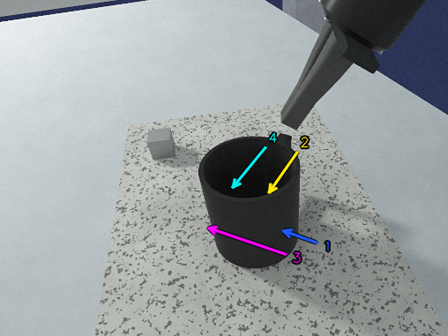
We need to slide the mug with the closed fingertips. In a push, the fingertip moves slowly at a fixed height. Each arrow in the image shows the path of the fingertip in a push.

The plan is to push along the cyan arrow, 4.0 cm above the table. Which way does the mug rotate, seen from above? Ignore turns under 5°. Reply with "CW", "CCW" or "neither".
CCW
